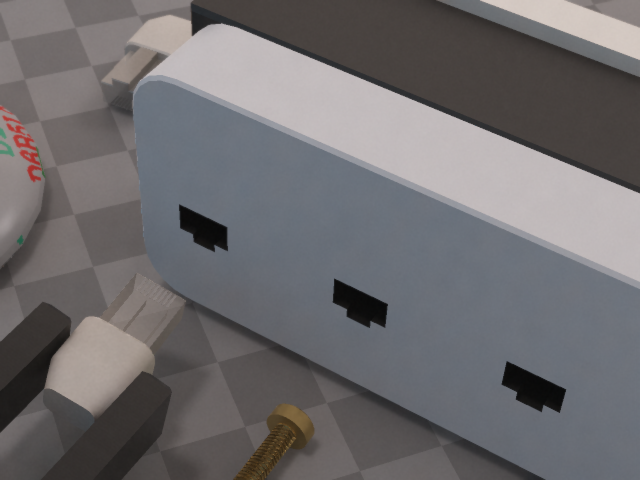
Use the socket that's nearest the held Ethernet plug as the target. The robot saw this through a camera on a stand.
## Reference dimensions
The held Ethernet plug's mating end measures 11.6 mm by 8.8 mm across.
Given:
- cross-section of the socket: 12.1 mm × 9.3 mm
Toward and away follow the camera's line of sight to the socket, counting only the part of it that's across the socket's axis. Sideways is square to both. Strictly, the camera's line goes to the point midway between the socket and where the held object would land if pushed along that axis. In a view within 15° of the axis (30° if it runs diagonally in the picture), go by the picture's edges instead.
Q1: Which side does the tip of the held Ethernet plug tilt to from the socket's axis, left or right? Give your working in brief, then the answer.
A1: Tip at [159, 295]
30 mm back along its center line: [76, 400]
If it were straight, that would be at [63, 393]
The difference has a component of 13.5 px right
At about 5.33 px/mm, that's 13.5 / 5.33 = 2.5 mm
Its back end leans asin(2.5 / 30) = 5° that way, so its tip points left
=> left
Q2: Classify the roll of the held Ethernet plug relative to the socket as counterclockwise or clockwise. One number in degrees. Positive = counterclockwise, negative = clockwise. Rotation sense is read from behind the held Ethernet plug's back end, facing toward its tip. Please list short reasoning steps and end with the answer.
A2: Across its tip, its midline runs from [135, 281] to [184, 309]
Matched to the socket, that would run from [135, 285] to [184, 305]
So it's rolled about 12° clockwise
=> -12
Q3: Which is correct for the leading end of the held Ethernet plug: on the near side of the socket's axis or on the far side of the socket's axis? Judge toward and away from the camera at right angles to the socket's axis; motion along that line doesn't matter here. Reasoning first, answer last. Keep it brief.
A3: Tip at [159, 295], socket at [203, 227]
Gap along the axis ≈ 14.9 mm
Pushed straight in, it lands at [202, 251]
Its miss has a component of 17.5 px to the far side
Scale that way ≈ 2.71 px/mm
Offset = 17.5 / 2.71 = 6.5 mm
=> far side
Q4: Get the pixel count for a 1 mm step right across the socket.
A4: 4.9
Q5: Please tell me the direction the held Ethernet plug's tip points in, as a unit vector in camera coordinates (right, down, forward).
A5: [0.45, -0.63, 0.63]
